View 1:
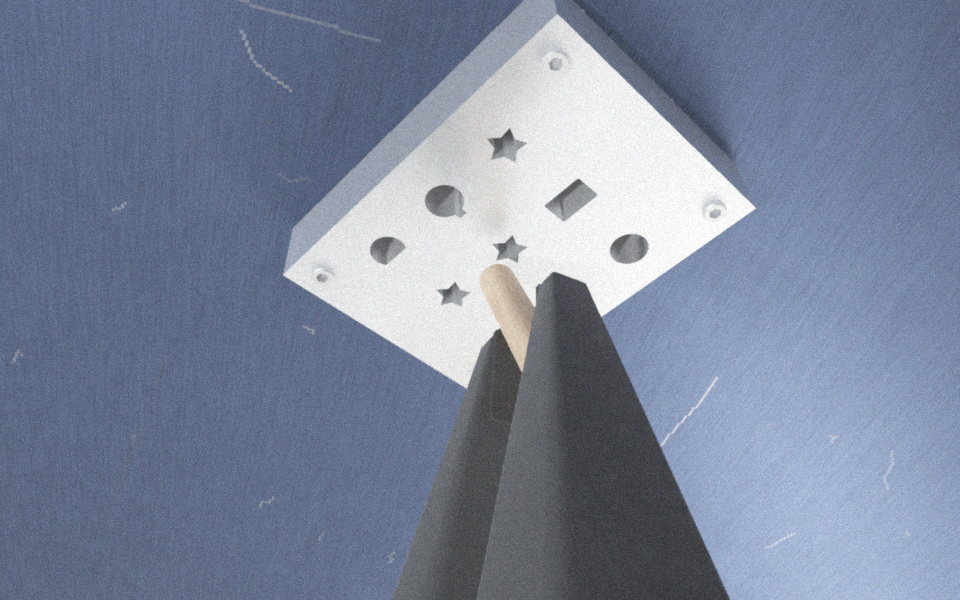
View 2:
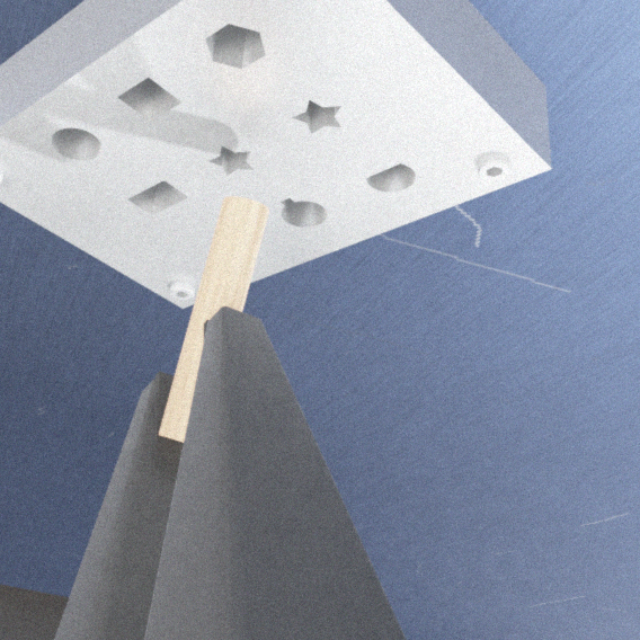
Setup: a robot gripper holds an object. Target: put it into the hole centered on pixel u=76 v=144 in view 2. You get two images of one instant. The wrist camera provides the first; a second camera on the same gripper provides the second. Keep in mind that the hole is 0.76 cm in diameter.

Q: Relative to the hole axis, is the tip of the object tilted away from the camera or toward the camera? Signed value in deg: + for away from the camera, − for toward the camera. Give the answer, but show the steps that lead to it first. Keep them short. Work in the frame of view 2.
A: If it were straight, the object would be seen about 55° from end-on
It's seen about 75° from end-on
Its rear end leans 75 - 55 = 20° away from the camera, so its tip points toward the camera
So: -20
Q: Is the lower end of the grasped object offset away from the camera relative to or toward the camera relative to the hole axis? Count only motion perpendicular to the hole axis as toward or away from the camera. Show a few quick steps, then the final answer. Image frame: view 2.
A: View 2: tip at (246, 204), hole at (76, 144)
View 1: tip at (497, 280), hole at (629, 249)
Let g be the gap along the axis, d the offset away from view 2's camera, and s the offset to the right in view 2
s ≈ 25.7 mm
In view 2 it looks 3.0 mm out along the axis: 0.8 g + 0.6 d - 0.07 s = 3.0
In view 1 it looks -0.4 mm out along the axis: 0.65 g - 0.7 d - 0.29 s = -0.4
Solving: g = 8.0 mm, d = -2.7 mm
So: Toward
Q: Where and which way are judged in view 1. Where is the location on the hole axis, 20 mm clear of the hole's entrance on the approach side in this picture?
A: (647, 321)
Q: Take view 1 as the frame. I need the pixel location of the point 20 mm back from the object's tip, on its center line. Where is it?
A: (521, 324)
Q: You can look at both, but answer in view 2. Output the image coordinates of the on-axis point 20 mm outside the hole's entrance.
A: (53, 259)
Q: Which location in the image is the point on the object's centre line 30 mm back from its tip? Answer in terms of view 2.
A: (190, 408)
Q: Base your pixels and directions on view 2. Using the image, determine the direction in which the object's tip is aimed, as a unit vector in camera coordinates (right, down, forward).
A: [0.27, -0.96, 0.10]
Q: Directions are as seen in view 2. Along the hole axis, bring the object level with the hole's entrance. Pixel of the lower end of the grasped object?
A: (251, 159)
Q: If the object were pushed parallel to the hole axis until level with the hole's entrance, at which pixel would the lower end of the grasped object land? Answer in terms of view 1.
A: (495, 253)
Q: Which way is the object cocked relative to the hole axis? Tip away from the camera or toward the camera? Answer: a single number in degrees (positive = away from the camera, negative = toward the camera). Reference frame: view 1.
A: 18
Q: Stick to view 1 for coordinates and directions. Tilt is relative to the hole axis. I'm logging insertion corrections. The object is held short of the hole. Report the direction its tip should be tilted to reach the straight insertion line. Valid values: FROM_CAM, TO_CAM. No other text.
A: TO_CAM
